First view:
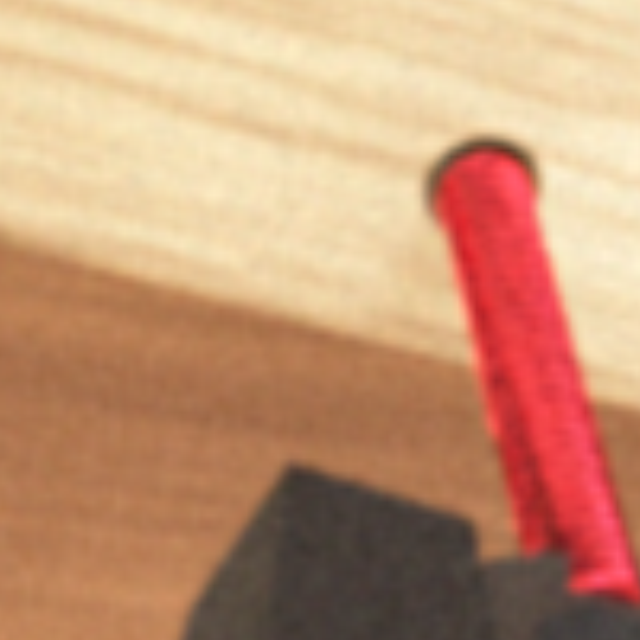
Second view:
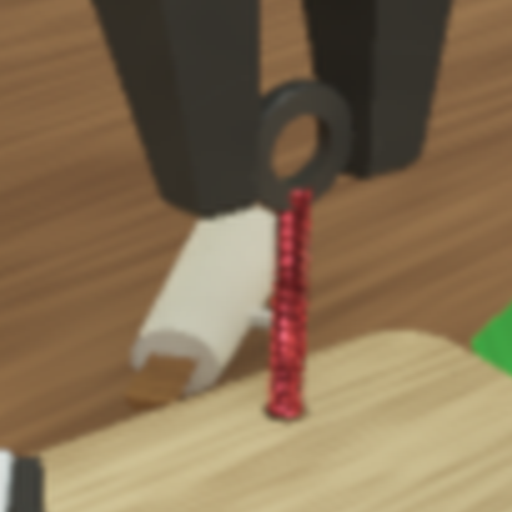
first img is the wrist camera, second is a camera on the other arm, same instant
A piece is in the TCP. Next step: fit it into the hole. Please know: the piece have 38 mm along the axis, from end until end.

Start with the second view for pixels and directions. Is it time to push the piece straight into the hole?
Yes. It's lined up and straight, so slide it straight in.
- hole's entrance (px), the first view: (482, 189)
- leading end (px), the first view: (483, 191)
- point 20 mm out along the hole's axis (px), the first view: (563, 496)
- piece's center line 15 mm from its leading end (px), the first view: (541, 414)
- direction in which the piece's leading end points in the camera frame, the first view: [-0.11, -0.42, 0.90]
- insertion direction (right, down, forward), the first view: [-0.11, -0.42, 0.90]
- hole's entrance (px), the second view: (285, 410)
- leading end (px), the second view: (285, 409)
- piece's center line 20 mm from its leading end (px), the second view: (291, 245)
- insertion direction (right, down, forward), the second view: [-0.01, 0.89, 0.46]
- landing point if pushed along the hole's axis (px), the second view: (285, 410)
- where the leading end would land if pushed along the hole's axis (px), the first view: (482, 189)
